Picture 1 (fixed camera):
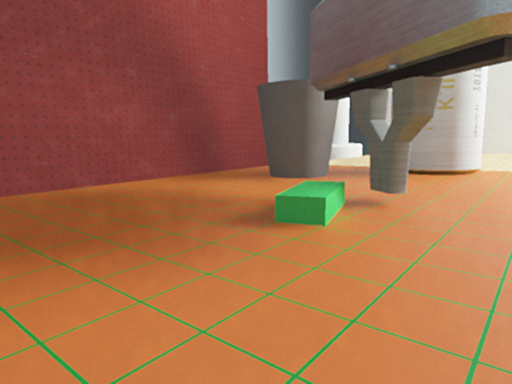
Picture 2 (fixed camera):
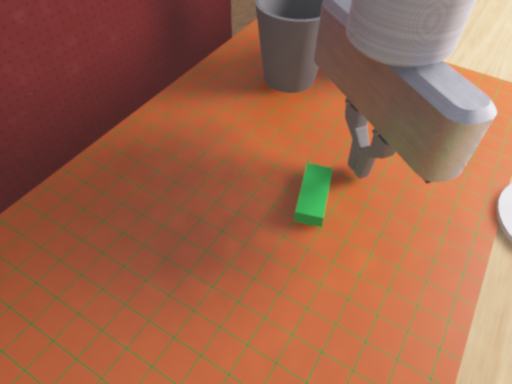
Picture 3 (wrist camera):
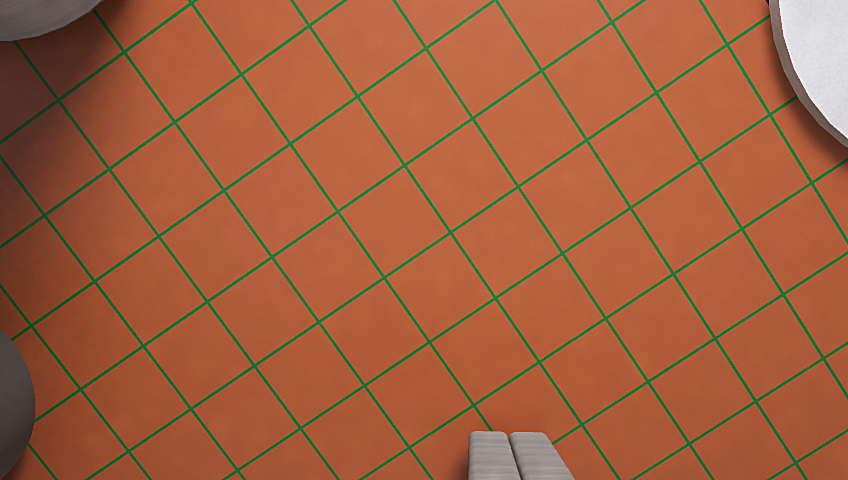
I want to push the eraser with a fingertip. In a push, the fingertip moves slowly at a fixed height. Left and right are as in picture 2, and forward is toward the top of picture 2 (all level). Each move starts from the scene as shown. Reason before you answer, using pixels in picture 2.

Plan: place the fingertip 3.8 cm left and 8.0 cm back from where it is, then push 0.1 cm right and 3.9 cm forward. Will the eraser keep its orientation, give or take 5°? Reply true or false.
Center of mass: (313, 193)
Path: (319, 256) to (315, 209)
The line of the push goes through the center of mass.
That leaves almost no lever to turn it.
Answer: true

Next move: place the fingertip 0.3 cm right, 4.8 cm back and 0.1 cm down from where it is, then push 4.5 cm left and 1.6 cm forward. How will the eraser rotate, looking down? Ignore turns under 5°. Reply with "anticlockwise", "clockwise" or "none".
Center of mass: (313, 193)
Path: (372, 219) to (307, 200)
Looking along the push, its line passes 0.8 cm left of the center of mass.
Pushing on the left turns it clockwise.
Answer: clockwise

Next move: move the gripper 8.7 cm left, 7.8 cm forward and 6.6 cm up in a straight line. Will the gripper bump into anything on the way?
Path of the gripper's tip: (357, 169) to (249, 38)
Height above the table: 0.6 cm to 7.2 cm
Nothing is in the way.
Answer: No
